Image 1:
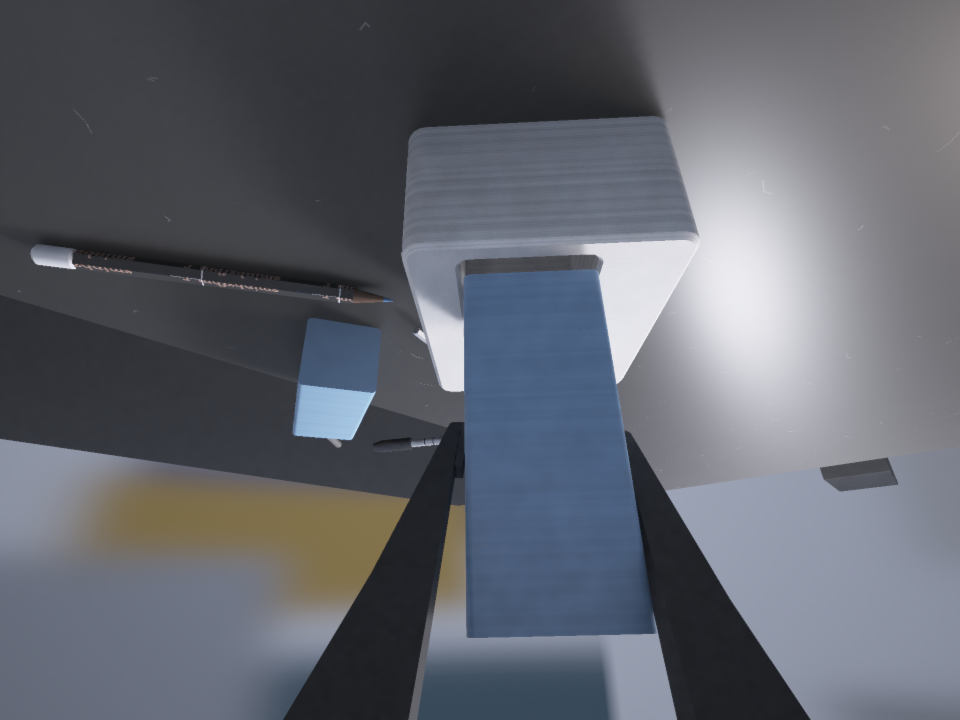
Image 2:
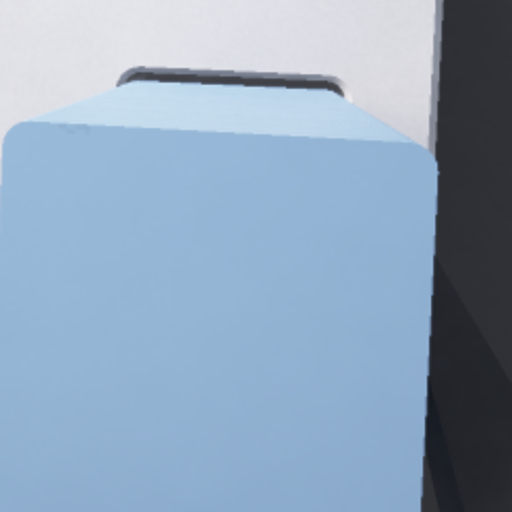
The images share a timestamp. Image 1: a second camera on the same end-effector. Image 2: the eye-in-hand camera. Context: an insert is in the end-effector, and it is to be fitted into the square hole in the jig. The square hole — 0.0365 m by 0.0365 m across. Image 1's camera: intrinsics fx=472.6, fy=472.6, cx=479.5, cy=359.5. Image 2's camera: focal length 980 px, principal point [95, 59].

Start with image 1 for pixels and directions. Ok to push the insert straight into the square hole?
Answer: Yes. It's lined up and straight, so slide it straight in.

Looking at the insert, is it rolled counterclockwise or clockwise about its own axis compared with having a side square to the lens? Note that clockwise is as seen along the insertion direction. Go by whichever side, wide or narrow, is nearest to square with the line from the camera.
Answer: clockwise
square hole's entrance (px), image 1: [526, 299]
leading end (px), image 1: [527, 308]
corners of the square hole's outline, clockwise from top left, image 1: [458, 262], [601, 256], [579, 328], [467, 332]
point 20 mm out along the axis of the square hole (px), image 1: [530, 361]
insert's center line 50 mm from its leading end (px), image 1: [541, 486]
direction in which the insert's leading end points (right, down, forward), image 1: [-0.02, -0.90, 0.44]
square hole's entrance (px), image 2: [227, 187]
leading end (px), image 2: [225, 192]
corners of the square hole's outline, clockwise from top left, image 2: [122, 71], [347, 82], [336, 306], [113, 288]
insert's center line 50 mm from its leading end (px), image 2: [216, 262]
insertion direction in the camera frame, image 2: [0.15, -0.02, 0.99]
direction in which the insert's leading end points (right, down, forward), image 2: [0.15, -0.02, 0.99]
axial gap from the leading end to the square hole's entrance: 3.5 mm
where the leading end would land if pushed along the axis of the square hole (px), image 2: [226, 189]
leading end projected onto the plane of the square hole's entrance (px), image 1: [526, 298]
